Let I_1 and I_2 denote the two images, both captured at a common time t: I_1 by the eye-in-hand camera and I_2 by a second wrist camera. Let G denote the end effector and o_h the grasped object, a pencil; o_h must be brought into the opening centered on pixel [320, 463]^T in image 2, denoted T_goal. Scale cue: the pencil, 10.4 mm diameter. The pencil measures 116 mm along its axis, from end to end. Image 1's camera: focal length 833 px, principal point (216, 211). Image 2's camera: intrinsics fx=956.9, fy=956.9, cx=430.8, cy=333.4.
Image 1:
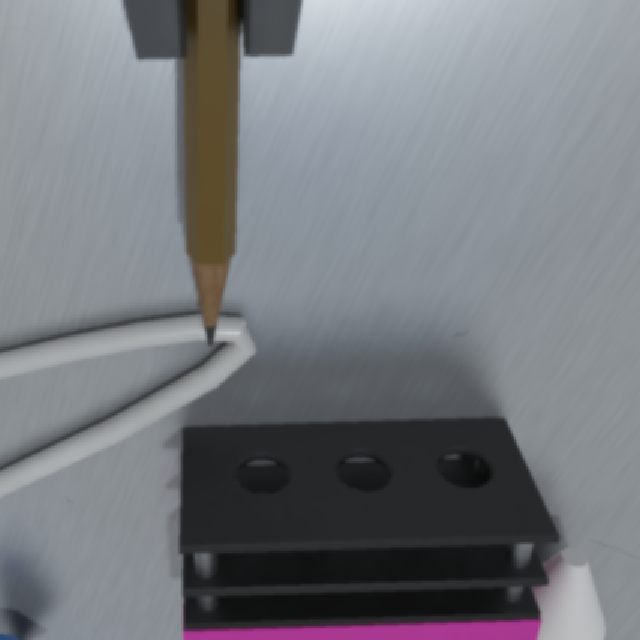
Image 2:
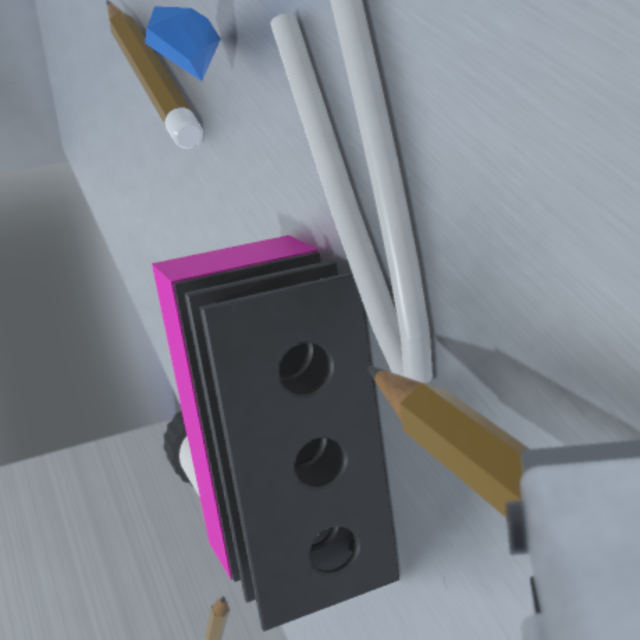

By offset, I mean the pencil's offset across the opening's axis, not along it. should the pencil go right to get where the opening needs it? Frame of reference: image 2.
yes
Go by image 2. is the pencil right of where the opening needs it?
no
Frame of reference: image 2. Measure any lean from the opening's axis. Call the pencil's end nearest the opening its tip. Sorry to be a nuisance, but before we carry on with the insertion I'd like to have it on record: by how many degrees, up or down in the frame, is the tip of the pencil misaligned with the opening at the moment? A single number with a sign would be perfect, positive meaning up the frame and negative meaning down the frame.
+1.8°
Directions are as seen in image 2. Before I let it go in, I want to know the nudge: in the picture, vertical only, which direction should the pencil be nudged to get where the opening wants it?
Down
